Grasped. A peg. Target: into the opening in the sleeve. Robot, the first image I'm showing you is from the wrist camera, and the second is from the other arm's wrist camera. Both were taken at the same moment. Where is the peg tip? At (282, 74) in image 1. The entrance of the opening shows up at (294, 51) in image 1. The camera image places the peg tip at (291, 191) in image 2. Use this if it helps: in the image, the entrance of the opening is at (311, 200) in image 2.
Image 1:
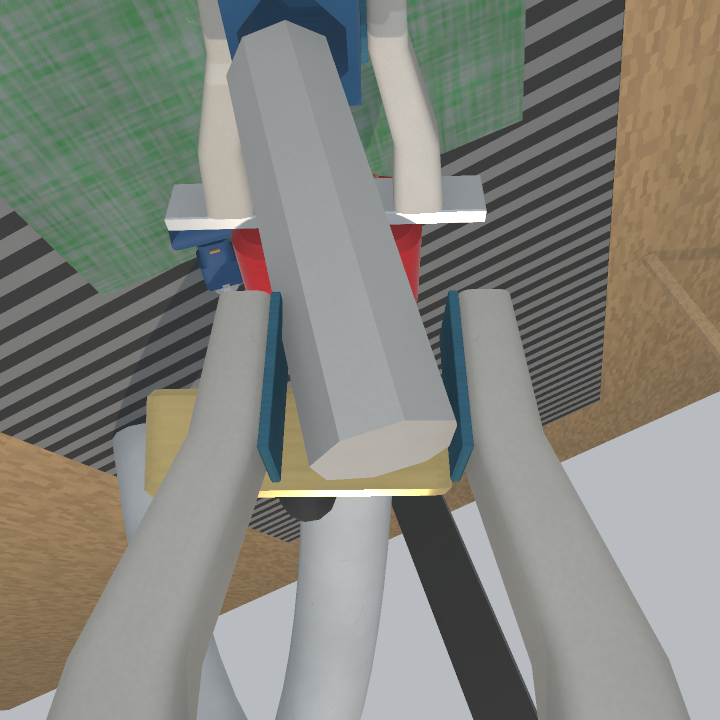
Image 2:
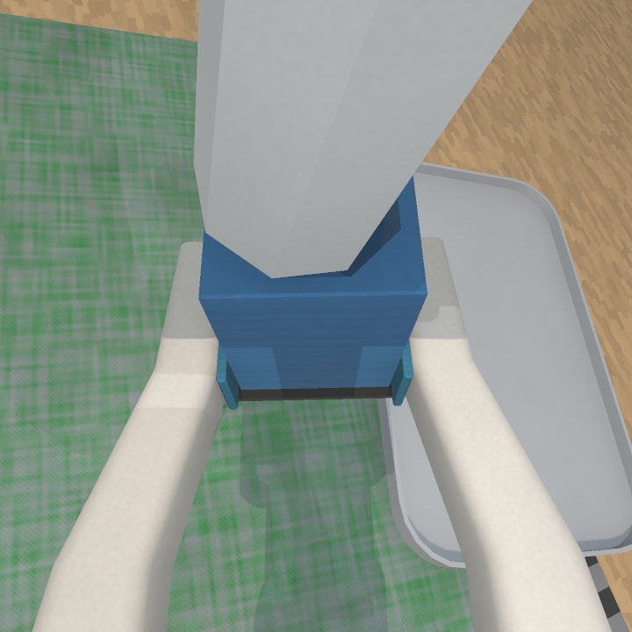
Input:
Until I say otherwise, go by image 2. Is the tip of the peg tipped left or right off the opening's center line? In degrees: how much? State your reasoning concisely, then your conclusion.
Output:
Tip at (291, 191)
20 mm back along its center line: (330, 77)
If it were straight, that would be at (281, 62)
The difference has a component of 48.0 px right
At about 10.31 px/mm, that's 48.0 / 10.31 = 4.7 mm
Its rear end leans asin(4.7 / 20) = 14° that way, so its tip points left
Final answer: 14° left
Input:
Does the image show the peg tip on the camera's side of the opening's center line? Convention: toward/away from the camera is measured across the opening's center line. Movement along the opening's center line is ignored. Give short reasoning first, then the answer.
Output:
Image 2: tip at (291, 191), opening at (311, 200)
Image 1: tip at (282, 74), opening at (294, 51)
Let g be the gap along the axis, d the offset away from image 2's camera, and s the offset to the right in image 2
s ≈ -2.7 mm
In image 2 it looks 1.2 mm out along the axis: 0.6 g + 0.8 d + 0.02 s = 1.2
In image 1 it looks 5.0 mm out along the axis: 0.54 g - 0.82 d - 0.21 s = 5.0
Solving: g = 5.0 mm, d = -2.1 mm
Final answer: yes
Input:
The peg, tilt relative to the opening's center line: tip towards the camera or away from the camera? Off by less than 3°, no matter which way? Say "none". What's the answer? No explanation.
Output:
away
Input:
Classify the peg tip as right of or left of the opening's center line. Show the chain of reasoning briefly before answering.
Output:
Tip at (291, 191), opening at (311, 200)
Gap along the axis ≈ 5.0 mm
Pushed straight in, it lands at (292, 214)
Its miss has a component of 18.8 px left
Scale that way ≈ 7.09 px/mm
Offset = 18.8 / 7.09 = 2.7 mm
Final answer: left
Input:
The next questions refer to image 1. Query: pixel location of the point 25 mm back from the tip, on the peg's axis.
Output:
(304, 151)
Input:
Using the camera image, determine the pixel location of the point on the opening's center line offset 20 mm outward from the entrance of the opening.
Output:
(288, 107)
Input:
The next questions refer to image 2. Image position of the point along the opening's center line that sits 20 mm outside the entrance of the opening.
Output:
(308, 86)
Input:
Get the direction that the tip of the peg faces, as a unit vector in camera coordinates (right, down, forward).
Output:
[-0.23, 0.34, 0.91]
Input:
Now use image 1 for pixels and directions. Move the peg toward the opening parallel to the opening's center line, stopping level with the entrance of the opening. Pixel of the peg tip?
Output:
(284, 61)
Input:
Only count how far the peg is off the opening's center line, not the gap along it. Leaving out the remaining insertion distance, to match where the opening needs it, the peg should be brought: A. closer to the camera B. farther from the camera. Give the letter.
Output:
A
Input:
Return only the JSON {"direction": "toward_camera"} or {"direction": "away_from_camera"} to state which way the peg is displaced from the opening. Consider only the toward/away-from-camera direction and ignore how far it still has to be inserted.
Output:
{"direction": "away_from_camera"}
